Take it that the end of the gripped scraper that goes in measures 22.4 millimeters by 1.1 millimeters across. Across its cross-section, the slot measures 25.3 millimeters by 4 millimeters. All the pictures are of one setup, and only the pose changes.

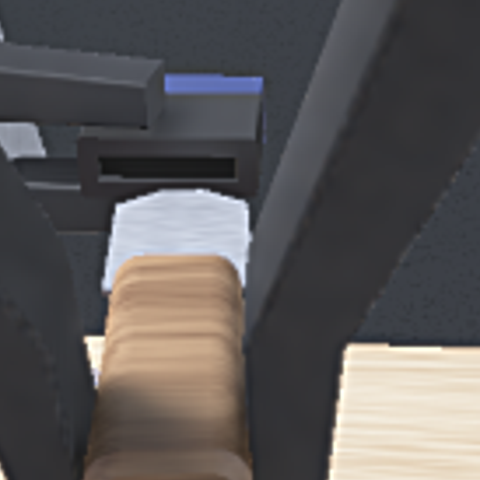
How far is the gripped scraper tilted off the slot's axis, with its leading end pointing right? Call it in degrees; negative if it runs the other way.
-4
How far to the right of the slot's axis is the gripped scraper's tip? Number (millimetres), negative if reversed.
3.6
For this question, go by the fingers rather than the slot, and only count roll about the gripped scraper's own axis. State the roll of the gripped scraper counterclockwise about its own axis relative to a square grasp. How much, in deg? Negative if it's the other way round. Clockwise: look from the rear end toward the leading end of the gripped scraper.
0
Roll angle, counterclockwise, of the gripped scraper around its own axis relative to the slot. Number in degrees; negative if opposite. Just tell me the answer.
0
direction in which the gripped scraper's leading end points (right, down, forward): [-0.10, -0.47, 0.88]

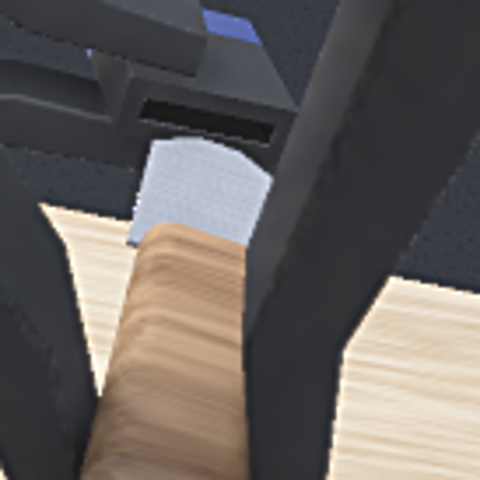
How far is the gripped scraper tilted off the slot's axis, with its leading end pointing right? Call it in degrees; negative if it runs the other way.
13
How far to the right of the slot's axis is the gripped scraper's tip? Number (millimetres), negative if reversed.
-0.1
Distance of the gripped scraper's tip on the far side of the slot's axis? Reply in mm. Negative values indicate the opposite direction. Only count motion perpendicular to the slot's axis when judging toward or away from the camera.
-2.7
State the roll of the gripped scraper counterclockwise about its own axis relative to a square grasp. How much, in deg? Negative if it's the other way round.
-21
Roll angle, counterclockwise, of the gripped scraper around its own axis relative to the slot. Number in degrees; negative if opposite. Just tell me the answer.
-1
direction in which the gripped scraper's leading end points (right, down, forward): [-0.02, -0.56, 0.83]

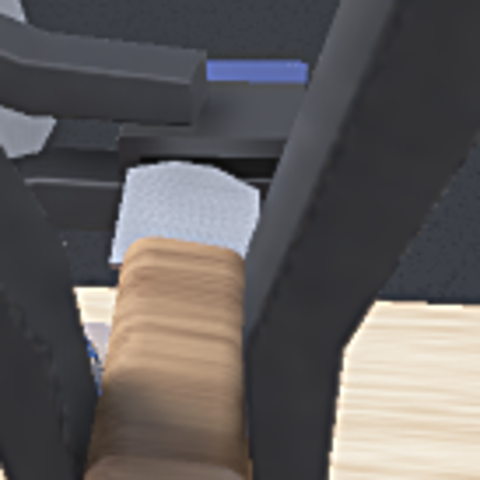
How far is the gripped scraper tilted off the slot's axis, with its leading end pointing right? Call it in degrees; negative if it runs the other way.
-2
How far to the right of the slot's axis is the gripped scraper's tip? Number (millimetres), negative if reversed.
-3.1
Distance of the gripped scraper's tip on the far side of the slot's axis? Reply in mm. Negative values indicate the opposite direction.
-0.5
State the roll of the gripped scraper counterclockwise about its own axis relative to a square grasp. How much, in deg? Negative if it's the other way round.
-11
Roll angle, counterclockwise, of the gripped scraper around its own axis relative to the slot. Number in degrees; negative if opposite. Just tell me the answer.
-11
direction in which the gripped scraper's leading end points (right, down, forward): [-0.07, -0.52, 0.85]
